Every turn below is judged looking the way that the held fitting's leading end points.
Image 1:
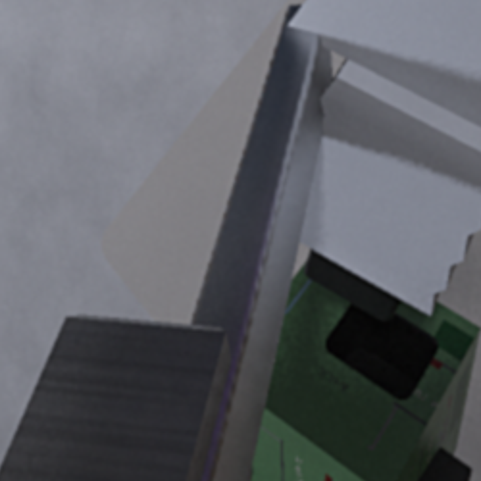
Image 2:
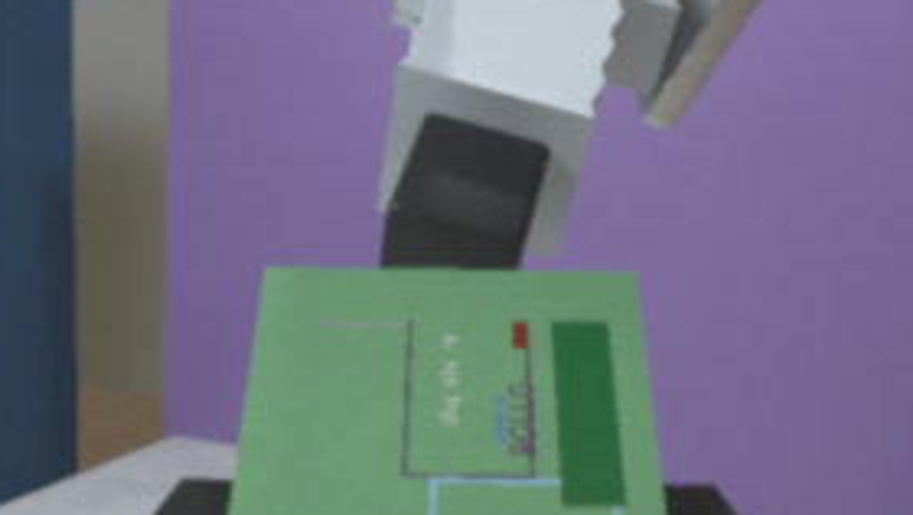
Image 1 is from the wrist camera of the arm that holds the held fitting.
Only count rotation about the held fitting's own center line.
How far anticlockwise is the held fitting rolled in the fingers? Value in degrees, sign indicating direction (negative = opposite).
-18
